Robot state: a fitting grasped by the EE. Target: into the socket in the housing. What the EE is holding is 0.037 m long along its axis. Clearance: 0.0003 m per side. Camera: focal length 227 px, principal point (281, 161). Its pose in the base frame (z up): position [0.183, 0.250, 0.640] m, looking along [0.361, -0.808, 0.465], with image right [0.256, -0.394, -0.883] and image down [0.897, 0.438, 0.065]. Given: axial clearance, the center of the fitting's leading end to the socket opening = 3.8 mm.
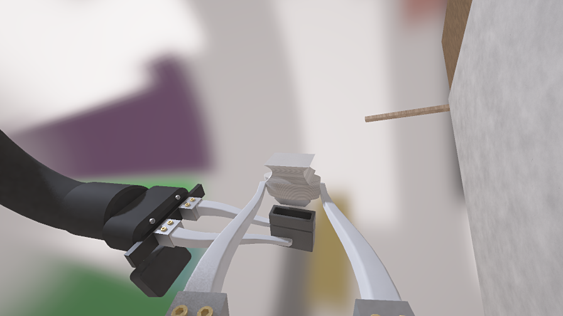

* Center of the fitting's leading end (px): (293, 203)
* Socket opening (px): (292, 212)
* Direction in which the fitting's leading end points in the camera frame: [0.08, 0.92, 0.38]
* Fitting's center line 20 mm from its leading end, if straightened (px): (292, 182)
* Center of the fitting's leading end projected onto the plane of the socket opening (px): (293, 207)

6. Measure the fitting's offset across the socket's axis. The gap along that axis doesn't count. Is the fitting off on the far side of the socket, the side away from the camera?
Yes

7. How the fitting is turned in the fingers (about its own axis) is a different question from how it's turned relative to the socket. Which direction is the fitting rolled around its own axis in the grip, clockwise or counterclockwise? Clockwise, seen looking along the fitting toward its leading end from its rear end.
Clockwise

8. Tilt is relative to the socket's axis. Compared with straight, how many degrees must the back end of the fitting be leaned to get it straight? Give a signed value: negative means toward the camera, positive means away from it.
-7°

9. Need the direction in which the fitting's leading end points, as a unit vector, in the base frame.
[0.98, 0.07, 0.17]

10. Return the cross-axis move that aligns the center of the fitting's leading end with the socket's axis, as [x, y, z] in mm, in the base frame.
[0.5, 5.8, -1.1]

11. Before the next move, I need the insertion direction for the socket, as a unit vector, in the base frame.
[0.97, -0.04, 0.24]

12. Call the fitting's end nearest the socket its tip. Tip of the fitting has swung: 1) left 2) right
2

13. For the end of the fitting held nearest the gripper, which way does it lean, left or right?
left

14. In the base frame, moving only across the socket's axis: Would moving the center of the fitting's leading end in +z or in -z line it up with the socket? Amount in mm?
1.1 mm -z
